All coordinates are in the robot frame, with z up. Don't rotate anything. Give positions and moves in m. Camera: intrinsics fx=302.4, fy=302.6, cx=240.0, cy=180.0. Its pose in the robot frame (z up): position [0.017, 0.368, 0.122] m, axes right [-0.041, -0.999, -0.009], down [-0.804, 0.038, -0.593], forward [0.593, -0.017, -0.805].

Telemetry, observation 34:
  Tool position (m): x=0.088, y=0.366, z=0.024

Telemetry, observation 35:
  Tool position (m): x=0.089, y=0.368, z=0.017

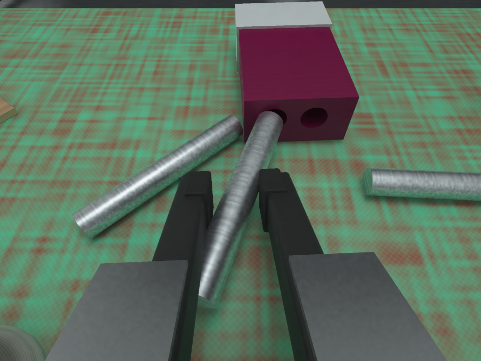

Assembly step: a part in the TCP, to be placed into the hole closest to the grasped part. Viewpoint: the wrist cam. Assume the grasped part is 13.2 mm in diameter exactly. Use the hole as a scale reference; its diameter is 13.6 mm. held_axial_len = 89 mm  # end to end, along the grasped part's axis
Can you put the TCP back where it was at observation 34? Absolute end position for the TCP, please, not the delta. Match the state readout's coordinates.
x=0.088, y=0.366, z=0.024
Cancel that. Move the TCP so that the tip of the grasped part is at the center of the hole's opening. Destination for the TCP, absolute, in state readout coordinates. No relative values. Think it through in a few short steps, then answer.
Now at x=0.089, y=0.368, z=0.017
Move by x=0.003, y=-0.002, z=-0.001
x: 0.089 + 0.003 = 0.092
y: 0.368 - 0.002 = 0.366
z: 0.017 - 0.001 = 0.016
So: x=0.092, y=0.366, z=0.016
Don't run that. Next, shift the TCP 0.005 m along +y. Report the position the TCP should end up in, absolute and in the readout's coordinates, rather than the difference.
x=0.089, y=0.373, z=0.017
